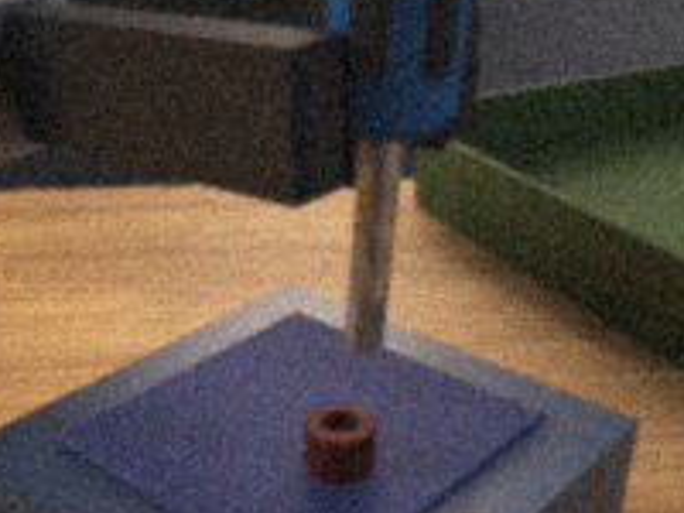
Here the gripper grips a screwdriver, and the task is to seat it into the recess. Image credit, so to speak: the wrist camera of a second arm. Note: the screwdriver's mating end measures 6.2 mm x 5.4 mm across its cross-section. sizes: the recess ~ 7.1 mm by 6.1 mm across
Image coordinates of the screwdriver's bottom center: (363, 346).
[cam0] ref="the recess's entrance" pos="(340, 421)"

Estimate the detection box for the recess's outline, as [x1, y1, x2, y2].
[320, 410, 360, 432]
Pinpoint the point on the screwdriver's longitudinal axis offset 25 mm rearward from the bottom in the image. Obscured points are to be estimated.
(376, 199)
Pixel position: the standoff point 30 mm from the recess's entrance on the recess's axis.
(347, 255)
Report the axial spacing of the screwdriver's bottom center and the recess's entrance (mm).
15
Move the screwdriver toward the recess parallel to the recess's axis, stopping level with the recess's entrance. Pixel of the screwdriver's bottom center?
(359, 426)
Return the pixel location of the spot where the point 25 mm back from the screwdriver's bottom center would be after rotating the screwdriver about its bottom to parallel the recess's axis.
(370, 197)
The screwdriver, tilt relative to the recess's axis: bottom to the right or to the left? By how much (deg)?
2 degrees left
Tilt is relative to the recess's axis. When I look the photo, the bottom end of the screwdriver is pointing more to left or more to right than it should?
left
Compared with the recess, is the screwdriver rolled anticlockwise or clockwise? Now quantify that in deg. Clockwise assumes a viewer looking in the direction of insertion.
Unclear from this view: probably between 44 degrees clockwise and 6 degrees clockwise. A closer look or another angle would help.
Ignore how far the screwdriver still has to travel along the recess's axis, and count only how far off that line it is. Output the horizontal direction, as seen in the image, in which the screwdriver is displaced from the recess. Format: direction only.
right
